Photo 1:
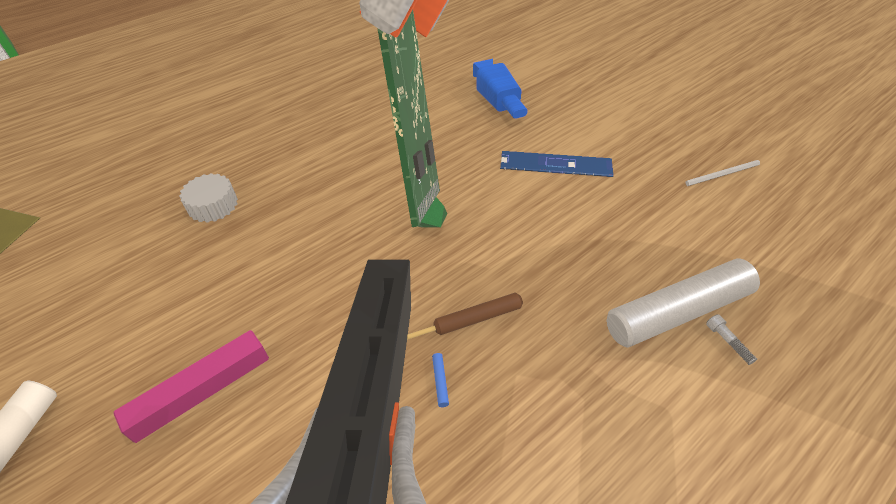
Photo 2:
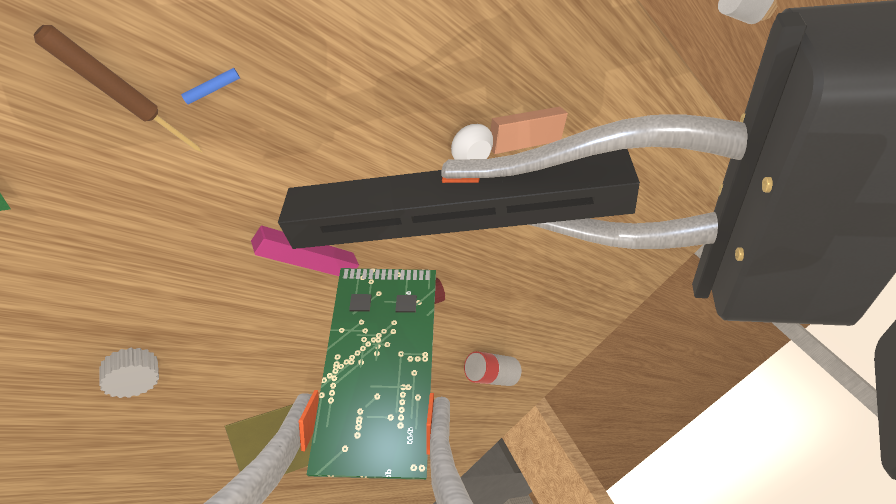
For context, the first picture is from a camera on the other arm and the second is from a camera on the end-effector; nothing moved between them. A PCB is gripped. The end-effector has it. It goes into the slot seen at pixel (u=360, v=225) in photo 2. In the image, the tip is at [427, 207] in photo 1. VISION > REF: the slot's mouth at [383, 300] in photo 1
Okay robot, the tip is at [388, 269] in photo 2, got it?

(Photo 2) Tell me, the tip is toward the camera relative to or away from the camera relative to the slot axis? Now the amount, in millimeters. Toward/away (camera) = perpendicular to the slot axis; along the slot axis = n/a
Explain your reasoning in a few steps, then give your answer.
Photo 2: tip at [388, 269], slot at [360, 225]
Photo 1: tip at [427, 207], slot at [383, 300]
Let g be the gap along the axis, d the offset away from photo 2's camera, and s the offset to the right in photo 2
s ≈ 11.7 mm
In photo 2 it looks 12.6 mm out along the axis: 0.72 g + 0.69 d - 0.03 s = 12.6
In photo 1 it looks 12.6 mm across the axis (right is positive): -0.88 d - 0.47 s = 12.6
Solving: g = 37.7 mm, d = -20.6 mm
Answer: Toward, 20.6 mm

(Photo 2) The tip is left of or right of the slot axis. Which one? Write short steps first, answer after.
Tip at [388, 269], slot at [360, 225]
Gap along the axis ≈ 37.7 mm
Pushed straight in, it lands at [396, 191]
Its miss has a component of 31.1 px right
Scale that way ≈ 2.65 px/mm
Offset = 31.1 / 2.65 = 11.7 mm
Answer: Right

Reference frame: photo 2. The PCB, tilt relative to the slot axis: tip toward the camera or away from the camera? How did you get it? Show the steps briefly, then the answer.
Tip at [388, 269]
50 mm back along its center line: [371, 428]
If it were straight, that would be at [372, 419]
The difference has a component of 11.6 px away from the camera
At about 1.6 px/mm, that's 11.6 / 1.6 = 7.2 mm
Its back end leans asin(7.2 / 50) = 8° that way, so its tip points toward the camera
Answer: Toward

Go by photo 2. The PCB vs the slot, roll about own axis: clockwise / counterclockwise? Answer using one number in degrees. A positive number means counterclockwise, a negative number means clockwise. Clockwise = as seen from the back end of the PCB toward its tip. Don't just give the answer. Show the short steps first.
Across its tip, its midline runs from [341, 269] to [436, 270]
Matched to the slot, that would run from [342, 272] to [435, 267]
So it's rolled about 8° clockwise
Answer: -8
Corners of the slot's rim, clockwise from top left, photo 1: [383, 277], [394, 277], [383, 328], [370, 328]
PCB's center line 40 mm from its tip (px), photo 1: [401, 42]
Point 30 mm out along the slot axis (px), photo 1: [378, 212]
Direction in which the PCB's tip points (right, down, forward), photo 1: [0.14, 0.92, 0.36]
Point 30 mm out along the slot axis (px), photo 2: [350, 285]
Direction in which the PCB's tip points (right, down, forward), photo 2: [0.03, -0.83, 0.55]
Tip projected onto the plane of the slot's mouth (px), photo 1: [429, 331]
